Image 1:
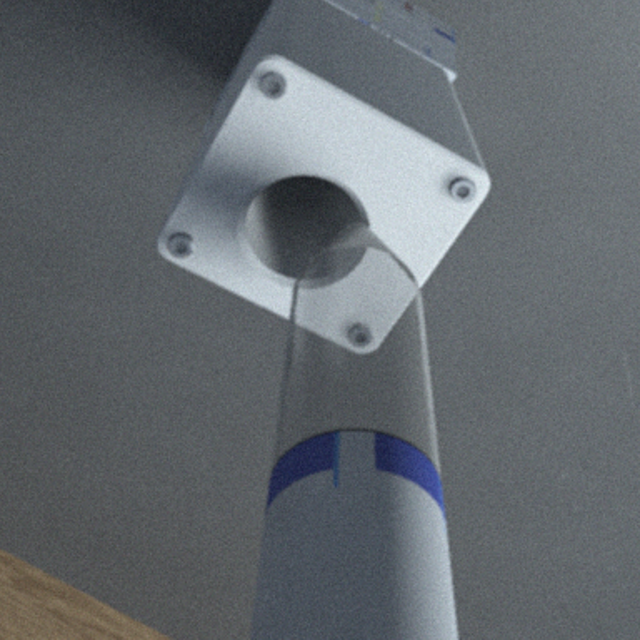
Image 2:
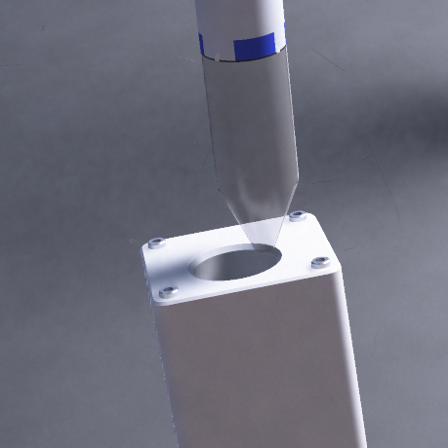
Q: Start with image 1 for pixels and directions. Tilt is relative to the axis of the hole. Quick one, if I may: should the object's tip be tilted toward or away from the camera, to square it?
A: Away

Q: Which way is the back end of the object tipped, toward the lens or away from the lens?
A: Away from the lens

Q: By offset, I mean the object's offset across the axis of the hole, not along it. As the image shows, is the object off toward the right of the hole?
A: Yes

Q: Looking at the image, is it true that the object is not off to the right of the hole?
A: No
